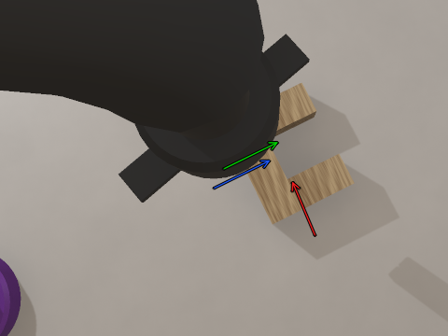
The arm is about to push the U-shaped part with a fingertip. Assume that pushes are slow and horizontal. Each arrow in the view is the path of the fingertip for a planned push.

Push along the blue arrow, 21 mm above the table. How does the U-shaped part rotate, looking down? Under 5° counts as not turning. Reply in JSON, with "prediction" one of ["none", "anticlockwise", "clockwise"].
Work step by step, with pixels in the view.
The push goes from (214, 188) to (269, 160).
In the view, it goes mostly right.
The center of mass is at (281, 156).
The push's line passes through the center of mass.
Pushing right, through the center of mass, slides it with almost no turn.
Answer: {"prediction": "none"}
